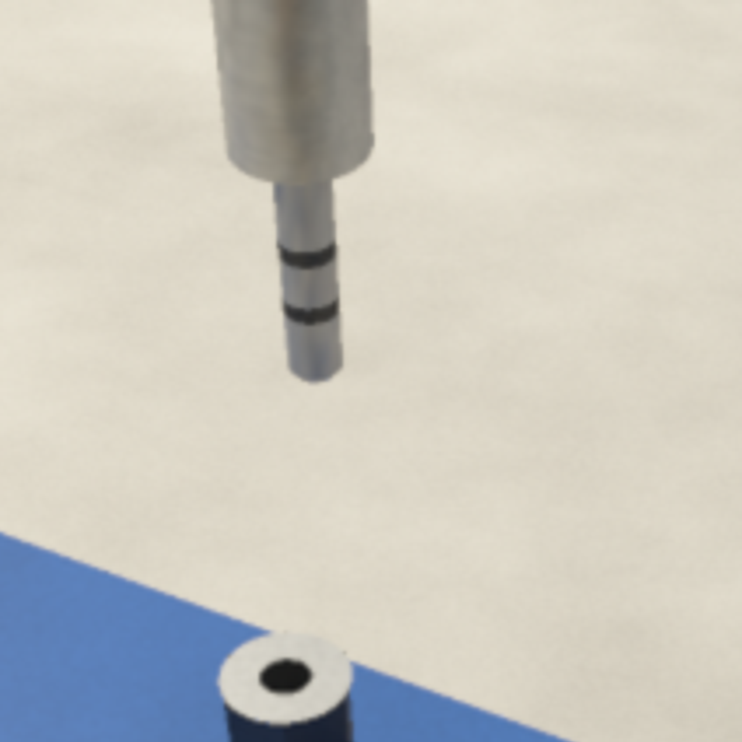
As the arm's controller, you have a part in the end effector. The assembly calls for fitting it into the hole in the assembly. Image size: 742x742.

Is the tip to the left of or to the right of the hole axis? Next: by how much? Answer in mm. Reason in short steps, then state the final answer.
Tip at x=315, y=371, hole at x=285, y=677
Gap along the axis ≈ 19.1 mm
Pushed straight in, it lands at x=337, y=618
Its miss has a component of 57.7 px to the right
Scale that way ≈ 14.34 px/mm
Offset = 57.7 / 14.34 = 4.0 mm
Answer: right, 4.0 mm
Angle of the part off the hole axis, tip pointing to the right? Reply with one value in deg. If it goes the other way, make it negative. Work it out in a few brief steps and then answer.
Tip at x=315, y=371
20 mm back along its center line: x=291, y=33
If it were straight, that would be at x=285, y=33
The difference has a component of 6.1 px to the right
At about 18.43 px/mm, that's 6.1 / 18.43 = 0.3 mm
Its rear end leans asin(0.3 / 20) = 1° that way, so its tip points to the left
Answer: -1
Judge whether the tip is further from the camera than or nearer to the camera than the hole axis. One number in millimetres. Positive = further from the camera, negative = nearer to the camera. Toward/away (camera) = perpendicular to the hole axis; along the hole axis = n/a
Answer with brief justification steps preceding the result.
Tip at x=315, y=371, hole at x=285, y=677
Gap along the axis ≈ 19.1 mm
Pushed straight in, it lands at x=337, y=618
Its miss has a component of 53.6 px further from the camera
Scale that way ≈ 9.53 px/mm
Offset = 53.6 / 9.53 = 5.6 mm
Answer: 5.6
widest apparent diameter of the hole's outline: 54 px
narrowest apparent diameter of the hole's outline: 36 px
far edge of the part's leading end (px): x=314, y=360
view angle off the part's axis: 57°
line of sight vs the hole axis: 50°
